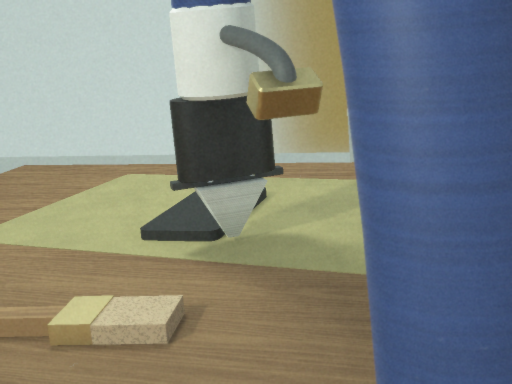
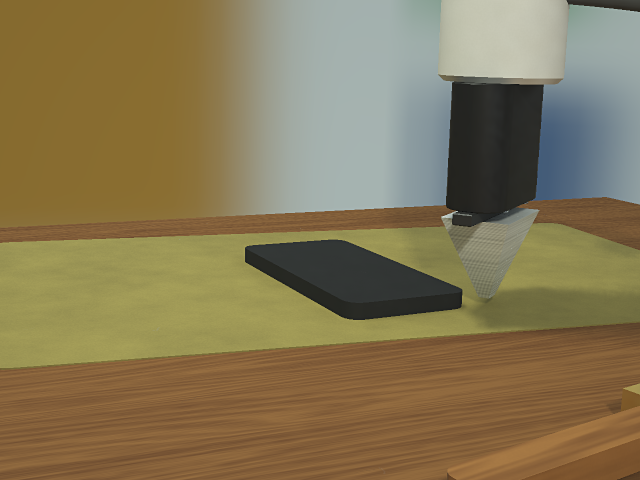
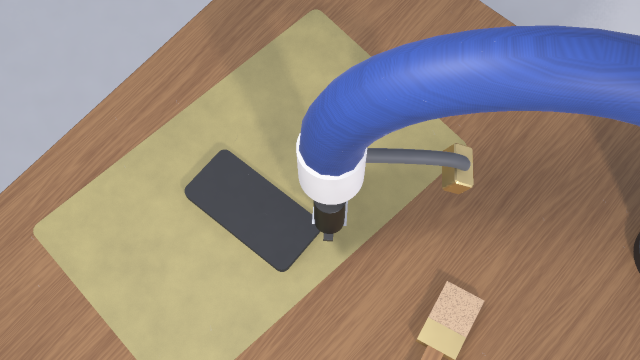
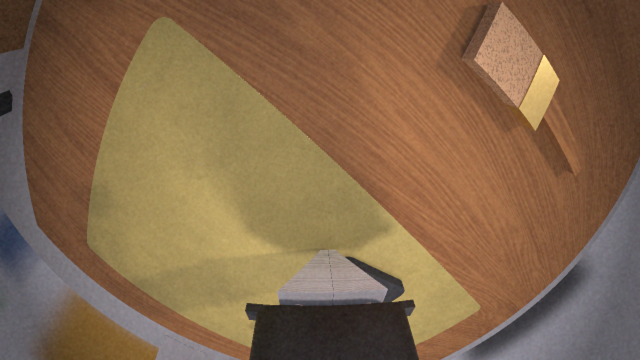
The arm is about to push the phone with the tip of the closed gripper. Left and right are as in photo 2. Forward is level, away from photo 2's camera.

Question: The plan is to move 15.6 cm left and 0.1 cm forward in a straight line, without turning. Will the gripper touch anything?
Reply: Yes
